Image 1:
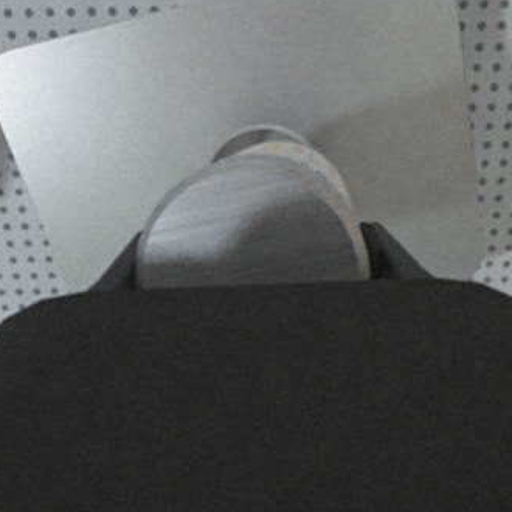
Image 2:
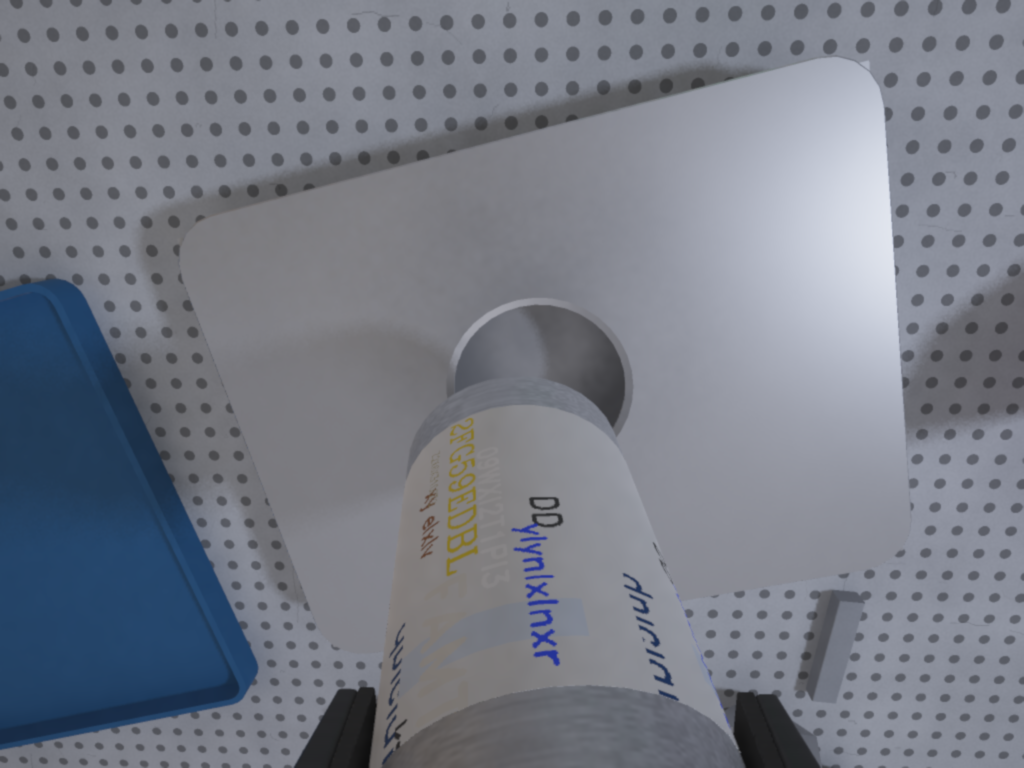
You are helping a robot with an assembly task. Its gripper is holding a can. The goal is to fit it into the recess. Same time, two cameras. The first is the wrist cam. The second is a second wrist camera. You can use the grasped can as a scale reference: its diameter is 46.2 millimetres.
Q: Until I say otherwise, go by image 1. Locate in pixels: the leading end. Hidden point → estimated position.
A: (281, 206)
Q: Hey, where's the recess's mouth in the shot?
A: (263, 185)
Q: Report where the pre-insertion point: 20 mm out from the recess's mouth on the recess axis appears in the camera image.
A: (265, 201)
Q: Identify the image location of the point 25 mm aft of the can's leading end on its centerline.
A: (275, 219)
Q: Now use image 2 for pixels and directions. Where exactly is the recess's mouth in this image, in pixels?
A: (539, 390)
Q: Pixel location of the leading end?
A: (513, 464)
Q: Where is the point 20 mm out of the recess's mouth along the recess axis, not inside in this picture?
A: (538, 415)
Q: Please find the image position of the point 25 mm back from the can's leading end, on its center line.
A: (523, 542)
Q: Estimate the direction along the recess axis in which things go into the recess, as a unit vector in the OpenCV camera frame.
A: [0.05, -0.30, 0.95]
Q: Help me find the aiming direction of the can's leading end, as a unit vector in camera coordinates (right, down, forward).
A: [-0.07, -0.47, 0.88]
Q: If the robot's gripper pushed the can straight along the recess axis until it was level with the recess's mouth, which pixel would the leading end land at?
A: (520, 405)
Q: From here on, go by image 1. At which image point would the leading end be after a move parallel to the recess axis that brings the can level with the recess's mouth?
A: (276, 175)
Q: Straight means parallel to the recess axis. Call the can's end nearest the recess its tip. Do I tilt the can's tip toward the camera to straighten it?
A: Yes.
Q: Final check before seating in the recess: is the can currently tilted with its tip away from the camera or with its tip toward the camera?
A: It is tilted with its tip 11° away from the camera.
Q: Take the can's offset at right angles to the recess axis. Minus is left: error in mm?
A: 5.6 mm
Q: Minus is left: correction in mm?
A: -5.6 mm
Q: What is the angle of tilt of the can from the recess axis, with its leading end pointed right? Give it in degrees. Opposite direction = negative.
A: +6
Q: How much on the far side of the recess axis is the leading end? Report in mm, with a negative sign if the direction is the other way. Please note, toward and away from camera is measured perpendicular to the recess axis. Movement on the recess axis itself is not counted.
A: -4.0
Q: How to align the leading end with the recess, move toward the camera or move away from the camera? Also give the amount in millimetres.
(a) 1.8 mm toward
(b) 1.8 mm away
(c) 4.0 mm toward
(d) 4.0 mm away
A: d
